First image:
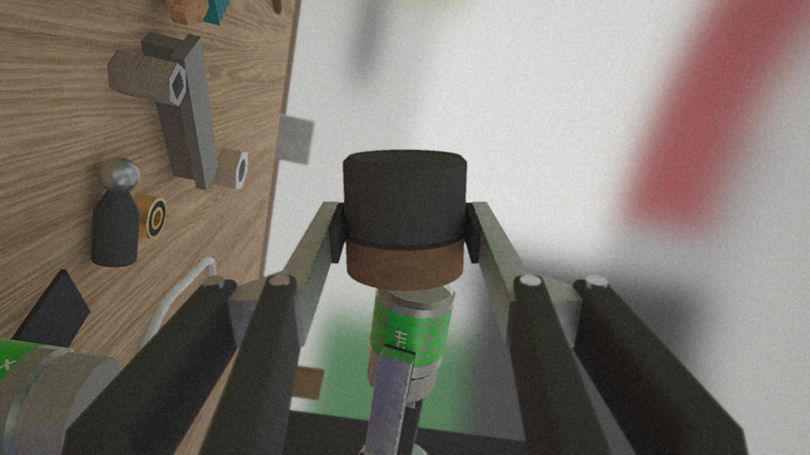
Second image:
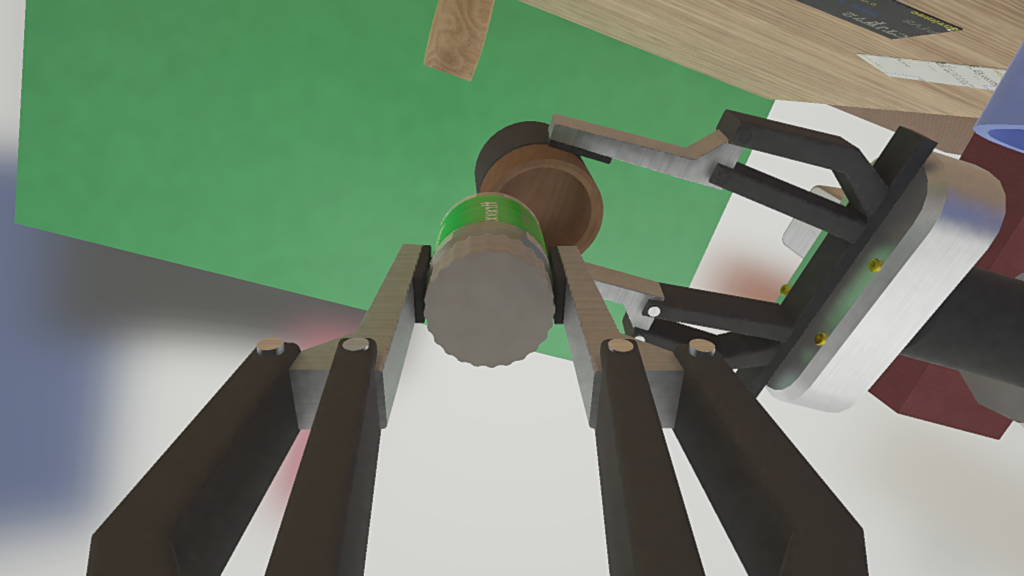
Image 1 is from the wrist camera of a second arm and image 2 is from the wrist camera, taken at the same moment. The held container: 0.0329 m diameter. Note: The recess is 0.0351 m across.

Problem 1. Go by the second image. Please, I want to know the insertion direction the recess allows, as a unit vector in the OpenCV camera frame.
[-0.11, -0.56, 0.82]
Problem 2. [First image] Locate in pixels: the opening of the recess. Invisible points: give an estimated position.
(404, 267)
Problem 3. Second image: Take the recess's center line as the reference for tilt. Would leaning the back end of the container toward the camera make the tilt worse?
Yes
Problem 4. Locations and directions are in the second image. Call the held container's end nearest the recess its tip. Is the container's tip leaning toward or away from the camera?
It's leaning away from the camera.
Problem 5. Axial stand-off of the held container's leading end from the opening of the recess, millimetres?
14.5 mm
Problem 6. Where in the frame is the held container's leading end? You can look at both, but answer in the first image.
(416, 283)
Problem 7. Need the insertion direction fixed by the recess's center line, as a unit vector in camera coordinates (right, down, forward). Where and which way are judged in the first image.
[0.00, -0.96, -0.28]
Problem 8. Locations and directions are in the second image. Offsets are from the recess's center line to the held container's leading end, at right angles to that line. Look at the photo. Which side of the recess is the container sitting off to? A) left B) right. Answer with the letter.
A
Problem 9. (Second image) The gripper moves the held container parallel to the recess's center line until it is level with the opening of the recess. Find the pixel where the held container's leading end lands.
(487, 219)
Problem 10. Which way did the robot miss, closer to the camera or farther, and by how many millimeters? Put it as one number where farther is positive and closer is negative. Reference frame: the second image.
-4.5 mm
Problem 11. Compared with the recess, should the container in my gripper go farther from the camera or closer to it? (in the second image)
It should go farther from the camera.
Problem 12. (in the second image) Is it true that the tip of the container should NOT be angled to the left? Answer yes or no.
no
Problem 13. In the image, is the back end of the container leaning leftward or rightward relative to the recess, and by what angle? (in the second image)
Leftward, 2°
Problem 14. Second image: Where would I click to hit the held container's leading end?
(490, 240)
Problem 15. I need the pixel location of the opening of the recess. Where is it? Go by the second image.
(542, 218)
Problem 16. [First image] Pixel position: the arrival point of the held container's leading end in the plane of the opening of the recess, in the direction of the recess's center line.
(417, 250)
